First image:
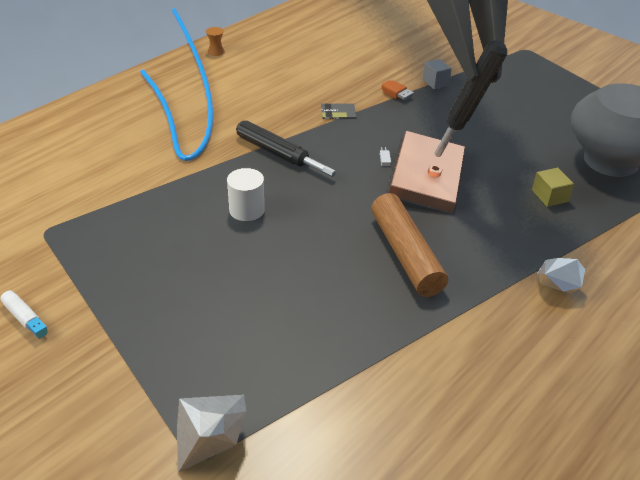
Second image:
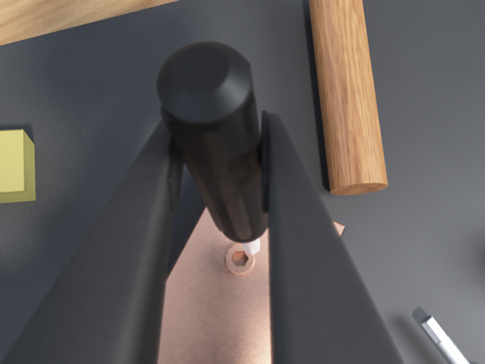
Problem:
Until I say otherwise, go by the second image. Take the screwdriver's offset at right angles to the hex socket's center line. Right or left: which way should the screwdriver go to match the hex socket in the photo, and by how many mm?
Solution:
Left, 3.6 mm
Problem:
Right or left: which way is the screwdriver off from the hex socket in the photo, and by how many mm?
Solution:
Right, 3.6 mm
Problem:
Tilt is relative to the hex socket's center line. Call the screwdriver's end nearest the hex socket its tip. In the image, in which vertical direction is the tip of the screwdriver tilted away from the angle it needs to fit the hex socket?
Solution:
Down
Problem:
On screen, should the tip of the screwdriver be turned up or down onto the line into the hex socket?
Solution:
up
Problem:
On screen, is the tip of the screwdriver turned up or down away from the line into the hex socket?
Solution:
down
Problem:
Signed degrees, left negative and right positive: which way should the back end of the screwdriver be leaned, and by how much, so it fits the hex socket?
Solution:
+8°
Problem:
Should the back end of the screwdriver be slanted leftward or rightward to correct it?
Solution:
It should be slanted rightward.
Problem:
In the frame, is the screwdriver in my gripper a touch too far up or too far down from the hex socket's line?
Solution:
up
